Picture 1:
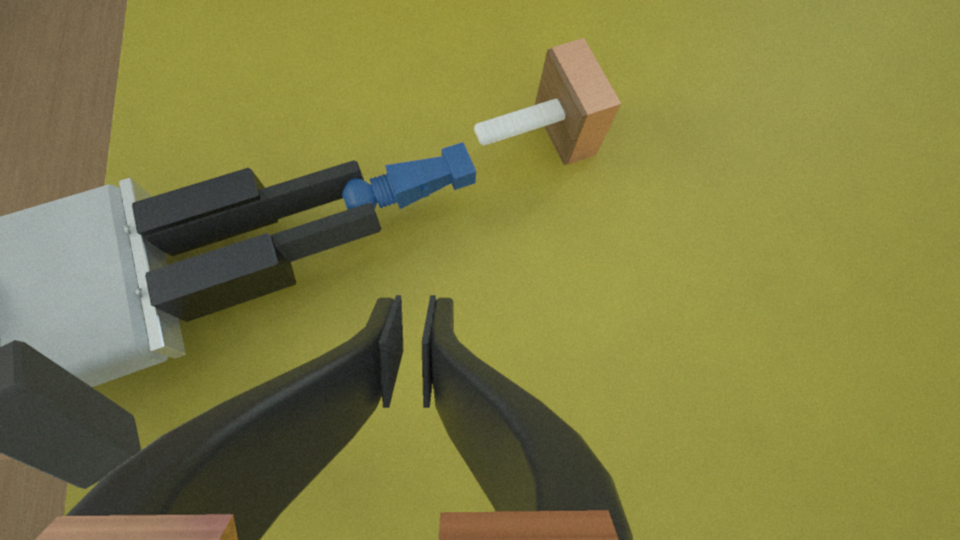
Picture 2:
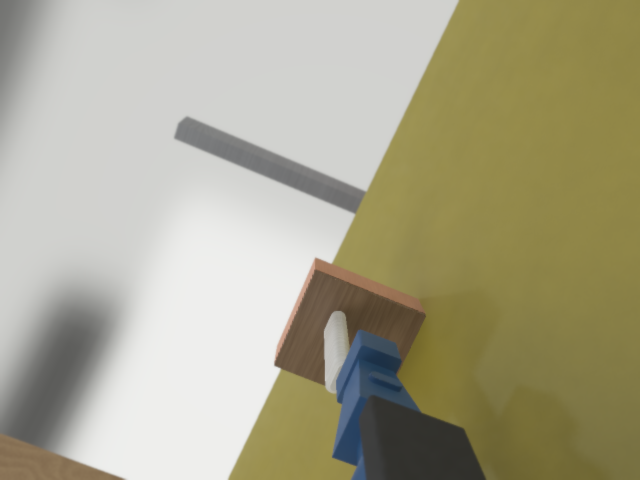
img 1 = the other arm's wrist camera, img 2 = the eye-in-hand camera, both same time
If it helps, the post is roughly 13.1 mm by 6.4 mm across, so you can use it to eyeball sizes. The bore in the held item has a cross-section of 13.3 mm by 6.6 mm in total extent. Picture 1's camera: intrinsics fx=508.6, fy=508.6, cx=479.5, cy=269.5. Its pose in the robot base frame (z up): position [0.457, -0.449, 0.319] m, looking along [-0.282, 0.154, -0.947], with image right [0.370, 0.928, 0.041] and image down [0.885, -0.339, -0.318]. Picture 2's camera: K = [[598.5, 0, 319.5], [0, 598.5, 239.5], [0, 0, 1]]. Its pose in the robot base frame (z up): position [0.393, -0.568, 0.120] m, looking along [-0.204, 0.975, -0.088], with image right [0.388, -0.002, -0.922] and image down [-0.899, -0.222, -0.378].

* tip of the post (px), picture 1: [477, 135]
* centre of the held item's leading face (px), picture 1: [469, 162]
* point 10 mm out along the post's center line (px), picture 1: [460, 141]
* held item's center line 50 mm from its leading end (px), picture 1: [381, 191]
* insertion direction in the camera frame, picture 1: [0.93, -0.34, 0.15]
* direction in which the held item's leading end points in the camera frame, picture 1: [0.93, -0.33, 0.15]
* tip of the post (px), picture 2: [338, 378]
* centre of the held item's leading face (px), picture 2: [365, 363]
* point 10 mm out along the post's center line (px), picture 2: [339, 392]
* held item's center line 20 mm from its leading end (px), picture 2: [371, 393]
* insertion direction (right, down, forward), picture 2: [0.00, -0.22, 0.98]
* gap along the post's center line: 9 mm
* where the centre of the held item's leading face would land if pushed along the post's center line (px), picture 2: [363, 351]
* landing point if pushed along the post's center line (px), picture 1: [485, 157]
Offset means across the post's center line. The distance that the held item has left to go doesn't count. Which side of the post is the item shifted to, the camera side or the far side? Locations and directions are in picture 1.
The camera side, 3 mm.
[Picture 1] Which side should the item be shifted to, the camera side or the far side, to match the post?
The far side, 3 mm.
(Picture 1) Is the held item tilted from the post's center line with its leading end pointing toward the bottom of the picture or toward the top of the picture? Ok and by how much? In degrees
0°
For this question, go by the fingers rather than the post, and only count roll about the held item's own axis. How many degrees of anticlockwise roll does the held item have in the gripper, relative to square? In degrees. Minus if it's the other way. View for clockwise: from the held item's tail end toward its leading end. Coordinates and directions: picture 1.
0
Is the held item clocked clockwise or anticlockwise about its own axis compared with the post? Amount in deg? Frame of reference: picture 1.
anticlockwise, 1°
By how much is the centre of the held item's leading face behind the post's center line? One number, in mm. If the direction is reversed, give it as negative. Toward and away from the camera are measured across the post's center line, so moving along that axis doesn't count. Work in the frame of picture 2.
-9
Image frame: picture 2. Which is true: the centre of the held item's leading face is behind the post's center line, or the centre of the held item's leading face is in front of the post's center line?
in front
